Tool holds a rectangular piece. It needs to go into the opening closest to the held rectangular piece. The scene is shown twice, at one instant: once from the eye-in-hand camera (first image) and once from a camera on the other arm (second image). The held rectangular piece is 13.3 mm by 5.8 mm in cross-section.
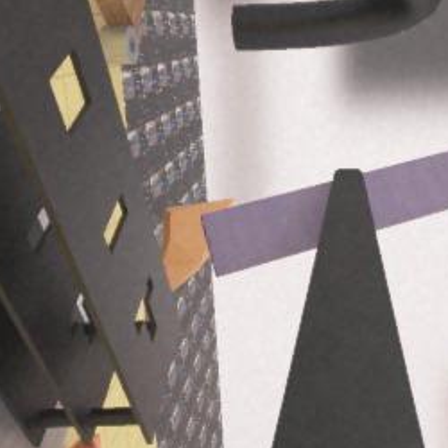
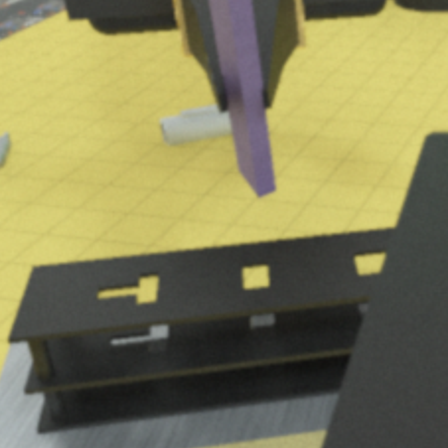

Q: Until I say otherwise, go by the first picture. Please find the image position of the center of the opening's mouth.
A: [116, 223]
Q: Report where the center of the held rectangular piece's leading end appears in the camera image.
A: [207, 246]
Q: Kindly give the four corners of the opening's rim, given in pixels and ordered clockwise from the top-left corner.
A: [121, 192], [128, 213], [111, 255], [103, 234]
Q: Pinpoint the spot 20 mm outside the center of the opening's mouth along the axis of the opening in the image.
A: [199, 221]
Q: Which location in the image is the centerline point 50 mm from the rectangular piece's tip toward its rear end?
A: [408, 191]
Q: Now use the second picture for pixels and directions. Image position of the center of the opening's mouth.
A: [255, 274]
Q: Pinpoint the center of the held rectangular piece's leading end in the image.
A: [257, 181]
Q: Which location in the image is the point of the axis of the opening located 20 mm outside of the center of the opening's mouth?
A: [247, 214]
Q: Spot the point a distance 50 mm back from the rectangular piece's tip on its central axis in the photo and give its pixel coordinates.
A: [236, 43]
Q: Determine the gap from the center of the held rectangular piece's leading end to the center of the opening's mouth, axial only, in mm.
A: 24.6 mm
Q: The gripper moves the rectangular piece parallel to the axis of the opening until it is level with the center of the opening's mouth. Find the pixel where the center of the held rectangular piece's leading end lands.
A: [267, 253]
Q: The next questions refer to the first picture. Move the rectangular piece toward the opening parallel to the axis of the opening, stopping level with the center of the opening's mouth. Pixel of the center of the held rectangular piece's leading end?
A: [96, 248]
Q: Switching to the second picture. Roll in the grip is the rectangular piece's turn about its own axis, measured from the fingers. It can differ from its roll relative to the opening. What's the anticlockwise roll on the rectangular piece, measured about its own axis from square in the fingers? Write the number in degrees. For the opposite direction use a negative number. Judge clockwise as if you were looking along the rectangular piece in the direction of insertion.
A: 23
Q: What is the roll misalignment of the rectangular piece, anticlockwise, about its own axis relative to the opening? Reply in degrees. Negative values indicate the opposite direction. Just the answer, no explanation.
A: 22
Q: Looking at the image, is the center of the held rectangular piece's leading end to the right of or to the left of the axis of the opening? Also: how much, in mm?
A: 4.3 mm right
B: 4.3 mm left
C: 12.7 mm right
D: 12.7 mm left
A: A
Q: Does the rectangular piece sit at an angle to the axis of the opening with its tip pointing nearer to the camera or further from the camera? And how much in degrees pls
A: further, 21°
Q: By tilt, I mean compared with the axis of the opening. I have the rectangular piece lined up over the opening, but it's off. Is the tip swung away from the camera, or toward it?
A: Away from the camera.
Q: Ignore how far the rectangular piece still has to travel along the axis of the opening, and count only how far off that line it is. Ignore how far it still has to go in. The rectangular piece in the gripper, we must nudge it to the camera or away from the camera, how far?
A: To the camera, 11.9 mm.
